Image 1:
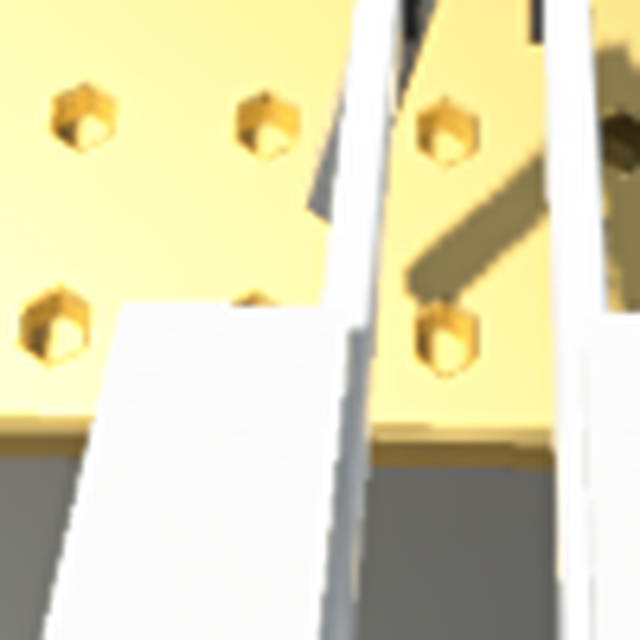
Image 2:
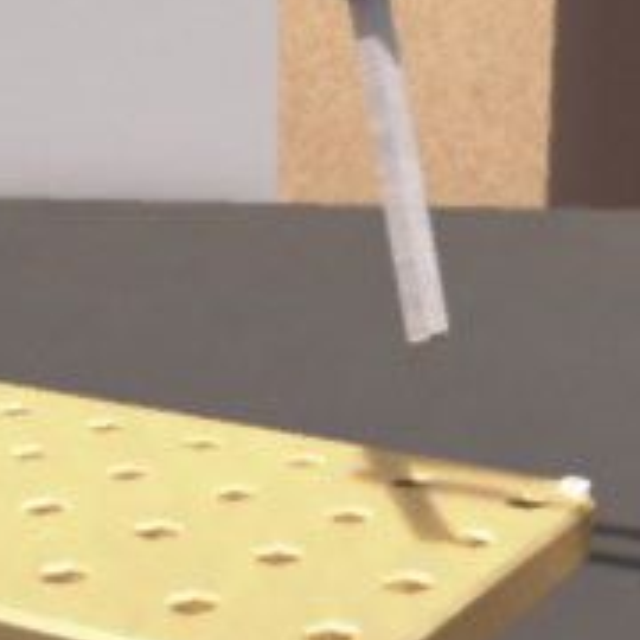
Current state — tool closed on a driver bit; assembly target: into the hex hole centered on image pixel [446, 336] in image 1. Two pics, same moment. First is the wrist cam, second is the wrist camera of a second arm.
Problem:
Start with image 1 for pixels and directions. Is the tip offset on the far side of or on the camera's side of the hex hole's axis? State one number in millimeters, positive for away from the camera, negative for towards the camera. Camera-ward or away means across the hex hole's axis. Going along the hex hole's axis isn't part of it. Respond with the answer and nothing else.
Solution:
-4

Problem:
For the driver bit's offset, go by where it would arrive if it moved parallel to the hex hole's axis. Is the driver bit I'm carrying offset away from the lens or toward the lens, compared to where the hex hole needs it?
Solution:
It's offset toward the lens.

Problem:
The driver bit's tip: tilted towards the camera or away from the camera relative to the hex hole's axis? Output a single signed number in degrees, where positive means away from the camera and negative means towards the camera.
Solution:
-18

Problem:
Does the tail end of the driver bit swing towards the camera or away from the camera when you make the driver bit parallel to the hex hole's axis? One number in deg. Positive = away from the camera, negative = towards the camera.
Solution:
-18

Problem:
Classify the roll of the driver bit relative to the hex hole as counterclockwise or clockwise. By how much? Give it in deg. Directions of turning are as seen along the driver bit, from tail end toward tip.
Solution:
Clockwise, 1 degree

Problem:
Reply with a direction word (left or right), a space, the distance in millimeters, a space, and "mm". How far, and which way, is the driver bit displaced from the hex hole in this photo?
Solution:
left 17 mm

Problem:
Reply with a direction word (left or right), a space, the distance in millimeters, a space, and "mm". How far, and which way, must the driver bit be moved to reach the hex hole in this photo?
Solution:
right 17 mm
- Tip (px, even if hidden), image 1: (333, 200)
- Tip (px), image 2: (428, 338)
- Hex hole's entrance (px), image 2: (471, 539)
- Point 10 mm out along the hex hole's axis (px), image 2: (472, 485)
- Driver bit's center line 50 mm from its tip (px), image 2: (373, 26)
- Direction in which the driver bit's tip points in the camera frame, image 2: [0.17, 0.98, 0.03]
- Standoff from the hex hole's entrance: 39 mm
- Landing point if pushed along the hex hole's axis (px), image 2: (424, 570)
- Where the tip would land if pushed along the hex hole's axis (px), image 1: (305, 330)

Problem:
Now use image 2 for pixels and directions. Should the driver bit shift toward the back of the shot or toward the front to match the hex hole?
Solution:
Toward the back

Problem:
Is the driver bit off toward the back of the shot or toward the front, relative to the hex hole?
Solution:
Toward the front
